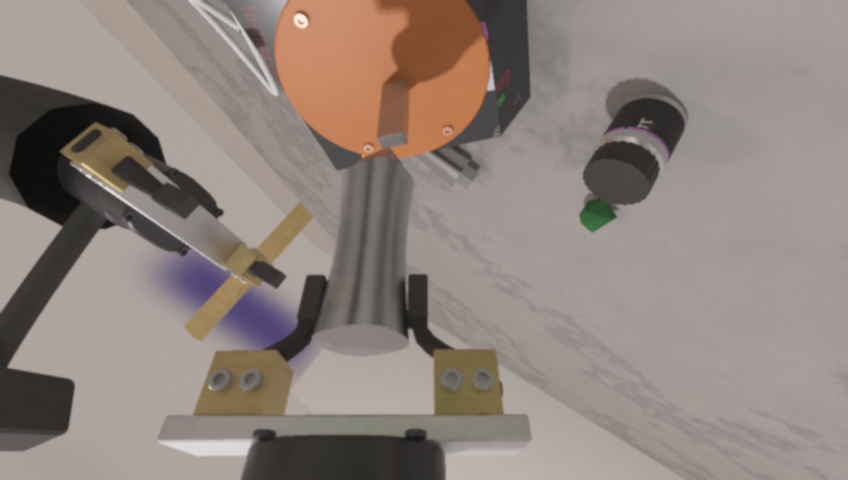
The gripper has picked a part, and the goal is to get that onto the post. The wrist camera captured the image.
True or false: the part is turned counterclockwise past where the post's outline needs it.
True
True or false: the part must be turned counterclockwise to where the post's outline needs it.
False
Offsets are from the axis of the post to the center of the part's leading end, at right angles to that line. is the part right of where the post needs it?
no
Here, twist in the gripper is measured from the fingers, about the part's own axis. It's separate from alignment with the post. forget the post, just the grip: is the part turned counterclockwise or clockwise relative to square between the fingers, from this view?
counterclockwise
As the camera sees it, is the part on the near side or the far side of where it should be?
the far side
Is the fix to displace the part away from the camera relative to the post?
No
